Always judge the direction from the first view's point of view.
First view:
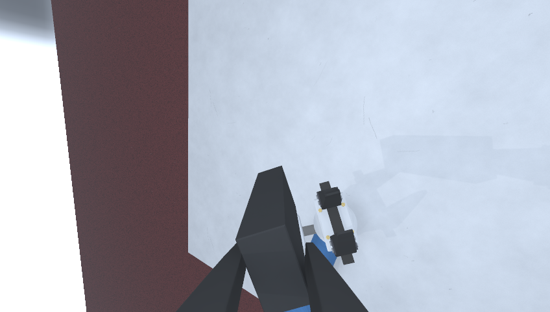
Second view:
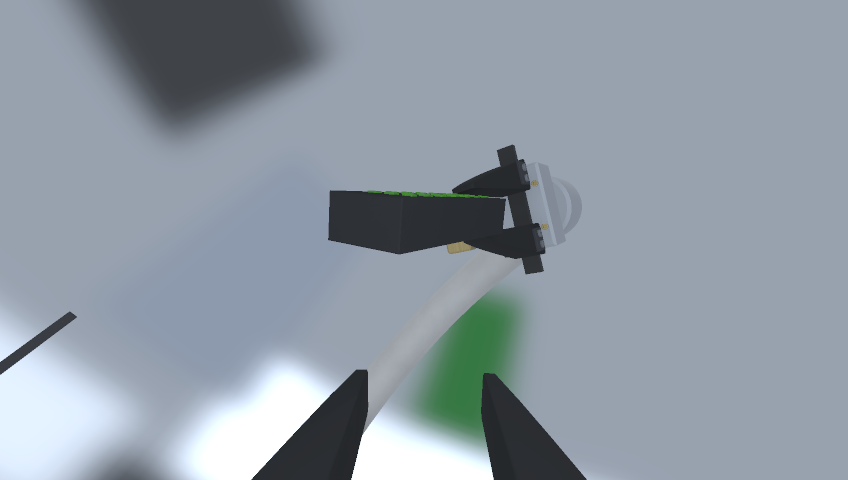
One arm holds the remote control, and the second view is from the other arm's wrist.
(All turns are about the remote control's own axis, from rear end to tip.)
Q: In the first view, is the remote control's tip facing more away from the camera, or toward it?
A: away
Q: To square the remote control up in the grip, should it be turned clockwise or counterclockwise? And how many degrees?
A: clockwise, 20 deg
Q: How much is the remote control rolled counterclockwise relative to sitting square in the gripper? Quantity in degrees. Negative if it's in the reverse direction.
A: 20
